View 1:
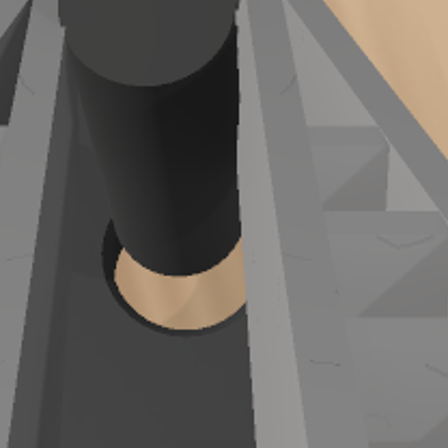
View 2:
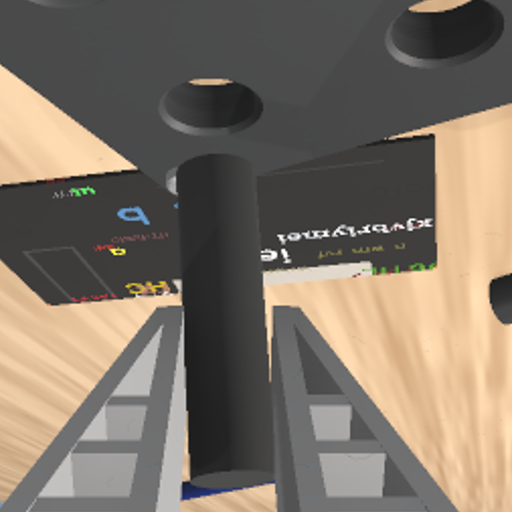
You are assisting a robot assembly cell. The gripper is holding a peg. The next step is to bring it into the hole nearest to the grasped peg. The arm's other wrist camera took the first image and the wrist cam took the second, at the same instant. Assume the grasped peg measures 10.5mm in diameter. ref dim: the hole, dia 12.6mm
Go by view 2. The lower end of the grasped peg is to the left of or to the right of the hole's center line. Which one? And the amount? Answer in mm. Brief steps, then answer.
Tip at (215, 173), hole at (210, 109)
Gap along the axis ≈ 9.4 mm
Pushed straight in, it lands at (214, 111)
Its miss has a component of 3.5 px right
Scale that way ≈ 7.43 px/mm
Offset = 3.5 / 7.43 = 0.5 mm
So: 0.5 mm right
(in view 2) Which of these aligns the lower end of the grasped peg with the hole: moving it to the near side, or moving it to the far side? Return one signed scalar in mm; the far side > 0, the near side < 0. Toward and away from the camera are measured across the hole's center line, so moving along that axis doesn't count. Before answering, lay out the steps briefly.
View 2: tip at (215, 173), hole at (210, 109)
View 1: tip at (179, 212), hole at (186, 253)
Let g be the gap along the axis, d the offset away from view 2's camera, and s the offset to the right in view 2
s ≈ 0.5 mm
In view 2 it looks 8.3 mm out along the axis: 0.85 g + 0.53 d = 8.3
In view 1 it looks 3.3 mm out along the axis: 0.28 g + 0.96 d + 0.02 s = 3.3
Solving: g = 9.3 mm, d = 0.7 mm
So: -0.7
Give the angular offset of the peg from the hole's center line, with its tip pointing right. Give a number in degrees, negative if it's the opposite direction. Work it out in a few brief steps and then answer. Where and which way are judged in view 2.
Tip at (215, 173)
30 mm back along its center line: (228, 391)
If it were straight, that would be at (219, 392)
The difference has a component of 9.5 px right
At about 8.17 px/mm, that's 9.5 / 8.17 = 1.2 mm
Its back end leans asin(1.2 / 30) = 2° that way, so its tip points left
So: -2
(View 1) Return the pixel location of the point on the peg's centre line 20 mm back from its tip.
(165, 125)
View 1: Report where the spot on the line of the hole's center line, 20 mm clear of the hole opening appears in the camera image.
(184, 177)
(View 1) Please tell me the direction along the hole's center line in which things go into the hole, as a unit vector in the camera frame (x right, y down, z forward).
[0.01, 0.38, 0.92]
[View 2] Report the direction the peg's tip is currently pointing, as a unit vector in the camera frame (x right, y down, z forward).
[-0.06, -0.95, 0.32]
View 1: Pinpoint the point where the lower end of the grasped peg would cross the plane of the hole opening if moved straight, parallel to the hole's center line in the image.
(180, 246)
